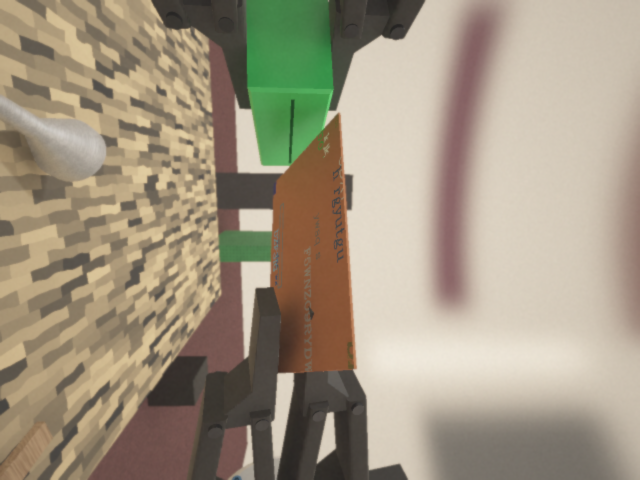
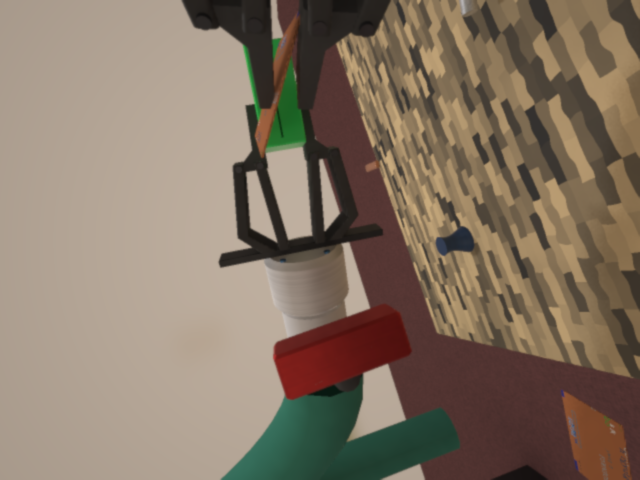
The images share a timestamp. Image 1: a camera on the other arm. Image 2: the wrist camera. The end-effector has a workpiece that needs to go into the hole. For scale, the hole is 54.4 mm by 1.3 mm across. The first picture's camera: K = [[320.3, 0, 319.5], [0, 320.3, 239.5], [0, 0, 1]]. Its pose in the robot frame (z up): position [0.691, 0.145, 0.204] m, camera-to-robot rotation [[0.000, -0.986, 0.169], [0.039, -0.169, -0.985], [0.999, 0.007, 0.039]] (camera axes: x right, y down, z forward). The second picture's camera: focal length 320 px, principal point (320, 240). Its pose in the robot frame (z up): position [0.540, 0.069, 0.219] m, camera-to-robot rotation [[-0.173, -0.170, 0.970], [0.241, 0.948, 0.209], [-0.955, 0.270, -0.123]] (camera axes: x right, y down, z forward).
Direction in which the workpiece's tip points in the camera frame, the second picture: [-0.21, -0.39, 0.90]
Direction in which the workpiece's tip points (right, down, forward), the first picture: [-0.02, -0.92, 0.39]
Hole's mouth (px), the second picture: (274, 93)
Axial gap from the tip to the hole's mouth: 7 mm
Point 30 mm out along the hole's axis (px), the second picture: (273, 78)
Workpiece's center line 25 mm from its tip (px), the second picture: (269, 90)
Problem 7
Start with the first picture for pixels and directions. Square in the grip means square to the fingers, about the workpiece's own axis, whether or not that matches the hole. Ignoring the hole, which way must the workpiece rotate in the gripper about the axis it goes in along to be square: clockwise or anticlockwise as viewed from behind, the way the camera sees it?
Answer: anticlockwise
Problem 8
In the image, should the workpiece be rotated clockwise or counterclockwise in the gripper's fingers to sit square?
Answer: counterclockwise
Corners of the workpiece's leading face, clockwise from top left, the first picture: (336, 114), (338, 114), (276, 182), (275, 182)
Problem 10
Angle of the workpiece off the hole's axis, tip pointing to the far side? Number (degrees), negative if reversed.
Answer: 14
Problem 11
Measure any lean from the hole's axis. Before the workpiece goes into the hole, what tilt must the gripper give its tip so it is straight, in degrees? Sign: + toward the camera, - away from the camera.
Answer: +14°
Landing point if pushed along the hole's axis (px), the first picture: (301, 137)
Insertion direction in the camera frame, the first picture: [-0.05, -0.98, 0.17]
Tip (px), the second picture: (267, 91)
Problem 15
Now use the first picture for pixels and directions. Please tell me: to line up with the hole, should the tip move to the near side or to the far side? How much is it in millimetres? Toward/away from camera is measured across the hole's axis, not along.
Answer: 0 mm
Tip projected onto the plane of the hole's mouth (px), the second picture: (267, 94)
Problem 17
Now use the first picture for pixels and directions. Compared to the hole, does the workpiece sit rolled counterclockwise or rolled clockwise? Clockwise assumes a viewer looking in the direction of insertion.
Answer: Clockwise
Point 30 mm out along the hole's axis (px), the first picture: (293, 205)
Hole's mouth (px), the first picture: (291, 137)
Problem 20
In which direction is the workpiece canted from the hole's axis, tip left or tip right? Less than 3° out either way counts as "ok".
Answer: ok
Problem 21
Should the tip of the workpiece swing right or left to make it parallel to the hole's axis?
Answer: Left
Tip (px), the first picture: (302, 153)
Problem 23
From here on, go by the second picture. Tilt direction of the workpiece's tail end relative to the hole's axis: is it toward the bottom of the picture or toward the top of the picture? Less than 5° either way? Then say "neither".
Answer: Down
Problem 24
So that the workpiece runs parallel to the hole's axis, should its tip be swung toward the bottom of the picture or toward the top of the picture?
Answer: Down
